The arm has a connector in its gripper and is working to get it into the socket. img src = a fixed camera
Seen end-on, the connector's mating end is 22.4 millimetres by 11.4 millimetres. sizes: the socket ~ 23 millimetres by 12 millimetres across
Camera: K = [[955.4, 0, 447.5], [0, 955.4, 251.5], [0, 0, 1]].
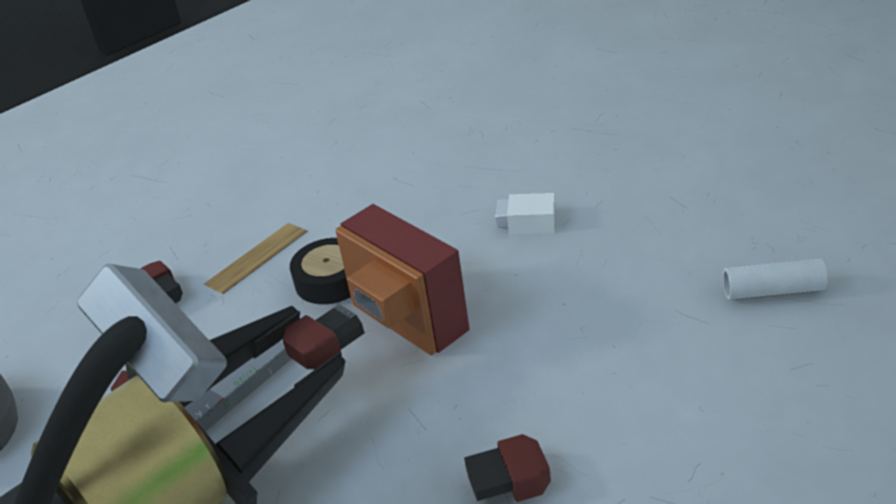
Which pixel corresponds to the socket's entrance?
[367, 303]

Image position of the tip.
[350, 317]

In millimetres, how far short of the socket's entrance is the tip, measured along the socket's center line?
14.5 mm

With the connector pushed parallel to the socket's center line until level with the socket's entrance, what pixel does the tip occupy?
[370, 303]

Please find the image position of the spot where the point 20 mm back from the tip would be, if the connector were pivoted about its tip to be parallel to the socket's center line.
[321, 336]

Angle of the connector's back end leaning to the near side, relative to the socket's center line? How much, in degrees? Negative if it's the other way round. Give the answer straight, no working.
0

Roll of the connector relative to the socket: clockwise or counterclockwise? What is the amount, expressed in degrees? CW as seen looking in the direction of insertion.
4° counterclockwise

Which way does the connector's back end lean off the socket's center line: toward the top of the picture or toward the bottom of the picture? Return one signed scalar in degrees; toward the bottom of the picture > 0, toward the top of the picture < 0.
0

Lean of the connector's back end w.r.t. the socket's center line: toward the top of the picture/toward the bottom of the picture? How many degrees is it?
0°

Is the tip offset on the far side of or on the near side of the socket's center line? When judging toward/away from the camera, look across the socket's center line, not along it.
Near side

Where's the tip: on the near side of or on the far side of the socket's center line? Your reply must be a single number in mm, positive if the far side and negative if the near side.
-3.4
